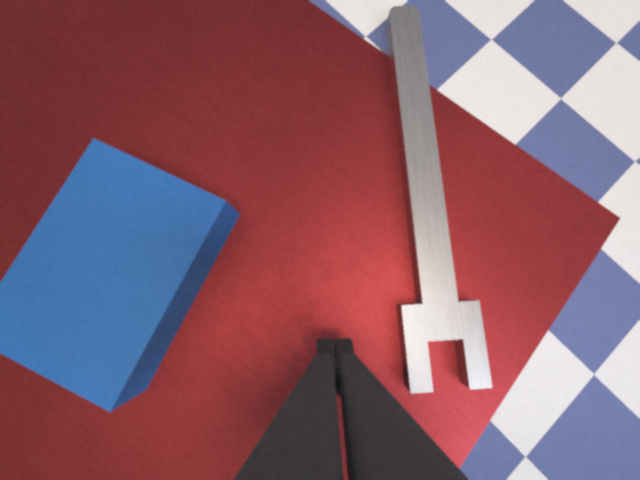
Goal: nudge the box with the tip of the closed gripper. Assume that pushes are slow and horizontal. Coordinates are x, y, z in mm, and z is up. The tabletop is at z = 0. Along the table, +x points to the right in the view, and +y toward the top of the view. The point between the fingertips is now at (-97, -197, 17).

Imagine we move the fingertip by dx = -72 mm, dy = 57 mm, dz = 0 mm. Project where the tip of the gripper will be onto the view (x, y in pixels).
(169, 211)

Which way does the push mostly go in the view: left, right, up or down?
left

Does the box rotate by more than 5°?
Yes
